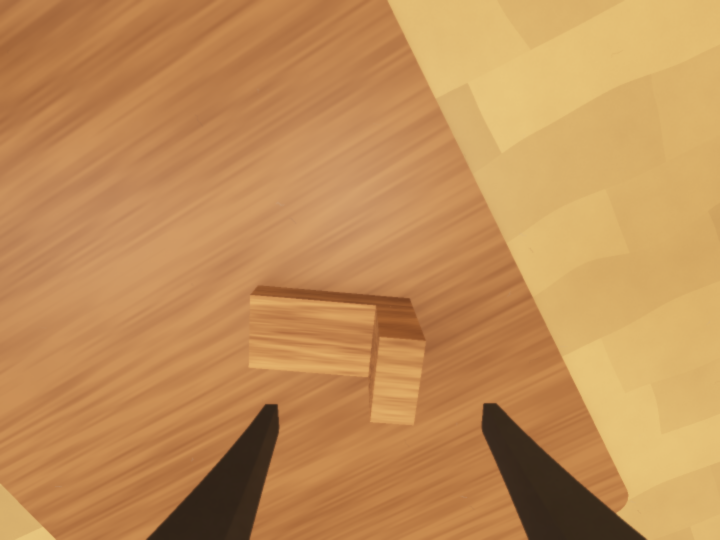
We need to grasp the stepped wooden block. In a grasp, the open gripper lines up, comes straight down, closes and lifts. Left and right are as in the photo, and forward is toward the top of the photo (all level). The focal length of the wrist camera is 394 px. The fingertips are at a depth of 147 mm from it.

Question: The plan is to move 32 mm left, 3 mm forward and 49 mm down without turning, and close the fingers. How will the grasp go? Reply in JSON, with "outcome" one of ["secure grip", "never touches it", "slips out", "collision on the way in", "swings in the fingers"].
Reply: {"outcome": "collision on the way in"}

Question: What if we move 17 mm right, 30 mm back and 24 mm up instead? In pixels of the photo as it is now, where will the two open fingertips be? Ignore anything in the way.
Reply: [319, 538] and [547, 537]

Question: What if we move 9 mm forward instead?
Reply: [277, 394] and [484, 393]

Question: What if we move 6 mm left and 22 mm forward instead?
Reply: [258, 364] and [470, 363]

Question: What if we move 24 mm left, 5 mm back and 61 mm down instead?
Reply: [255, 353] and [400, 352]

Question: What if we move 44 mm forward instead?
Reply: [271, 305] and [492, 304]

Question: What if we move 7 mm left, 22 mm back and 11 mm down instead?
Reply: [270, 446] and [454, 445]

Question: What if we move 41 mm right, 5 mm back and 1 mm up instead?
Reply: [387, 428] and [589, 427]
